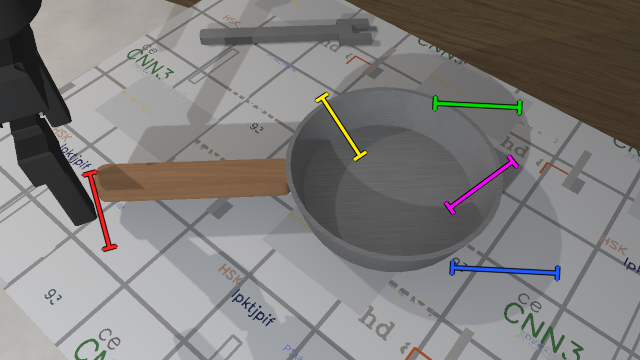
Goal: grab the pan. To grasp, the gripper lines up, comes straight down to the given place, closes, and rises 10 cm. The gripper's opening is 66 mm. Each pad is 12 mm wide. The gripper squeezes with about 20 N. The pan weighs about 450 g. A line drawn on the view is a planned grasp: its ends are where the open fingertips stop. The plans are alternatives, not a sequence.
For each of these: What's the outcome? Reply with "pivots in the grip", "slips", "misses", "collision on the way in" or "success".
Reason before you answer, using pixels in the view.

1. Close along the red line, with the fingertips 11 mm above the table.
Open fingertips: (89, 173) and (109, 247)
Way in: clear.
The fingers overlap it by 19 mm from their tips.
They meet a corner or a slope.
That's too steep for friction to hold.
Answer: slips

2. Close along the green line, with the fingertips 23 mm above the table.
Open fingertips: (435, 103) and (519, 107)
Way in: a finger hits the pan at (428, 97).
Answer: collision on the way in
